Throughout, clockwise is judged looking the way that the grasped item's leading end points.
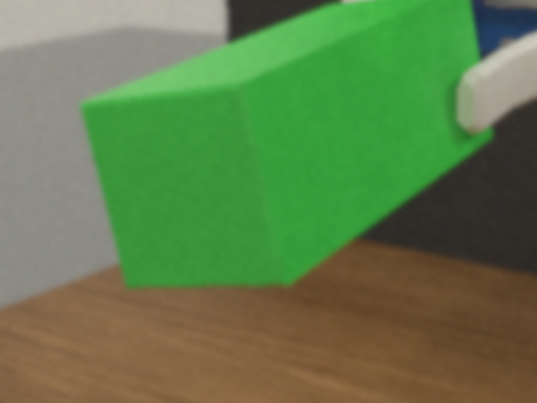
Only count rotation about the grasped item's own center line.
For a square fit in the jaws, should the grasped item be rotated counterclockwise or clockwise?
counterclockwise

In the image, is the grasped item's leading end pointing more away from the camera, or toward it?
toward
